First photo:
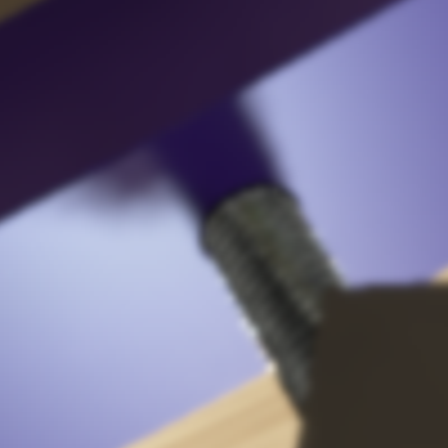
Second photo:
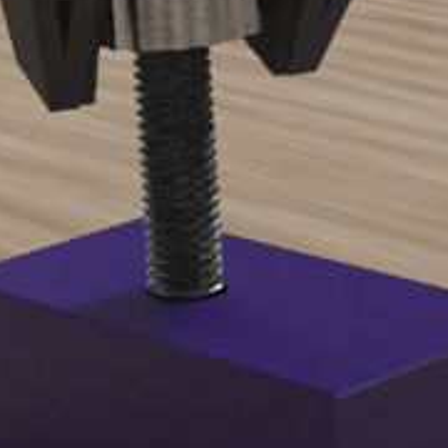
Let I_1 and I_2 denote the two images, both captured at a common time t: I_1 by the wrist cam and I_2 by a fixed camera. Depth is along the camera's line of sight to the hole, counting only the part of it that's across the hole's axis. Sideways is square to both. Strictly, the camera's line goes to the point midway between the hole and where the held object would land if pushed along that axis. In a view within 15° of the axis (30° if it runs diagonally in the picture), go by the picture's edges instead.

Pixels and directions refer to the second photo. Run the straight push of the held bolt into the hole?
Yes. It's lined up and straight, so guide it straight in.
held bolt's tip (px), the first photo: [250, 226]
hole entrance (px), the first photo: [250, 225]
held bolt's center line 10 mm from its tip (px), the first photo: [302, 313]
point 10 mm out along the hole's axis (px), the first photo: [301, 312]
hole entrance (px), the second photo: [186, 289]
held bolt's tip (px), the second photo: [186, 287]
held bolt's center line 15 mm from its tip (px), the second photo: [177, 145]
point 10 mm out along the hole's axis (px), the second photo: [181, 195]
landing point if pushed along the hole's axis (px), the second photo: [186, 289]
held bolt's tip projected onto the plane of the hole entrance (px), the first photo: [249, 225]
